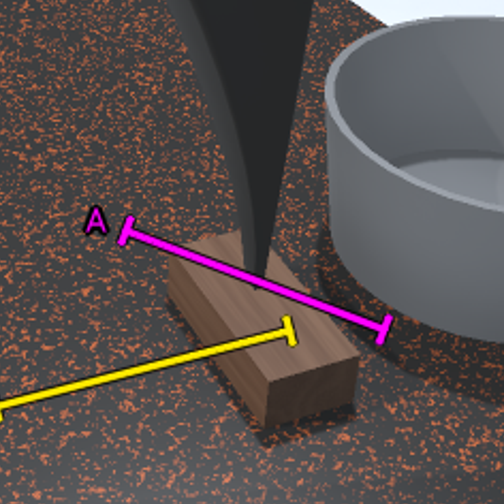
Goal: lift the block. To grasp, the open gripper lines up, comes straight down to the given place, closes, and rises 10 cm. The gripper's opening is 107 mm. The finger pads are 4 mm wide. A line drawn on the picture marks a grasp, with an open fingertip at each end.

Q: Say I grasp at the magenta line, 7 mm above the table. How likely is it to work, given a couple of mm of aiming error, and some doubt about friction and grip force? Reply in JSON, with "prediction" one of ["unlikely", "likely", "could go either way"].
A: {"prediction": "unlikely"}
